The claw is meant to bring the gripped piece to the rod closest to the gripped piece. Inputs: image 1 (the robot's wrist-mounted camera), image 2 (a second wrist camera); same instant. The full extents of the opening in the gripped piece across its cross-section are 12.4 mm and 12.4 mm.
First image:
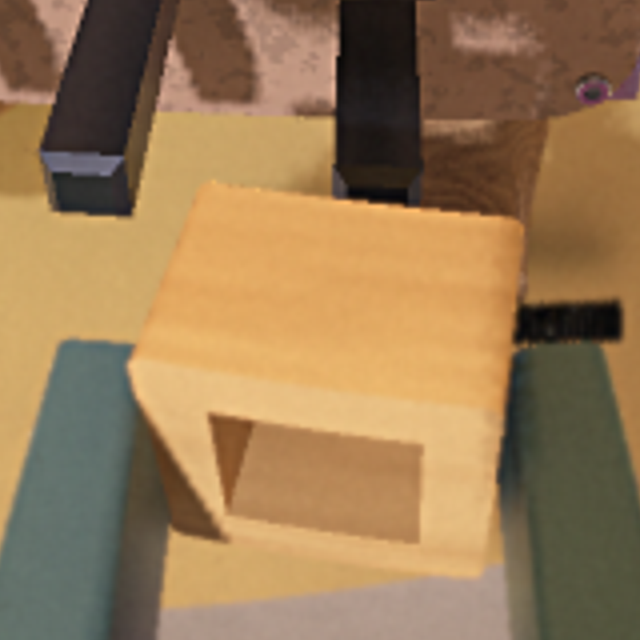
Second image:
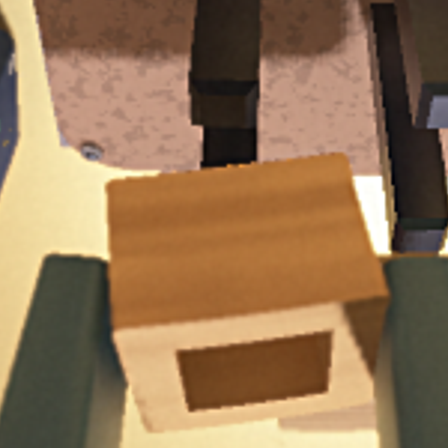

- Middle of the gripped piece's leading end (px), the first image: (360, 303)
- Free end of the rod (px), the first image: (377, 207)
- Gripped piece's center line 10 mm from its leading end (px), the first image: (333, 420)
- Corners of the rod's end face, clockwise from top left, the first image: (346, 186), (408, 187), (406, 228), (346, 227)
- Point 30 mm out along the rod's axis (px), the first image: (379, 549)
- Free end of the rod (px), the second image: (223, 111)
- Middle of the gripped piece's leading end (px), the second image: (231, 233)
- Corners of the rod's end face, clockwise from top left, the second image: (198, 94), (247, 96), (246, 127), (200, 126)
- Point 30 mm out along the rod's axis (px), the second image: (207, 385)
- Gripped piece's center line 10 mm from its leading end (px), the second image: (247, 325)
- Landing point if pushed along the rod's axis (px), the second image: (236, 134)
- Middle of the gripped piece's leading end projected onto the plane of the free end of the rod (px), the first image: (361, 177)

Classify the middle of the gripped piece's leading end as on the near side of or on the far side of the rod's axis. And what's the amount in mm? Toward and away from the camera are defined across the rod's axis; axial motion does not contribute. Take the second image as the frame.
Far side, 3.3 mm

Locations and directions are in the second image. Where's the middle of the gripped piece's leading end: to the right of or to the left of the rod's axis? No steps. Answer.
Right

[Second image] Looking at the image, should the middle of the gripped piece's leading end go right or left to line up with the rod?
Left

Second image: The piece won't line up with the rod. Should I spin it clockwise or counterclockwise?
Spin it 2° clockwise.

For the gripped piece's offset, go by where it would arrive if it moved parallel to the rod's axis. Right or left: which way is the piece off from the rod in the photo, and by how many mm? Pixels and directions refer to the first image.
Left, 1.2 mm

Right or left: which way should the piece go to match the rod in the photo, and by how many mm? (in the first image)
Right, 1.2 mm
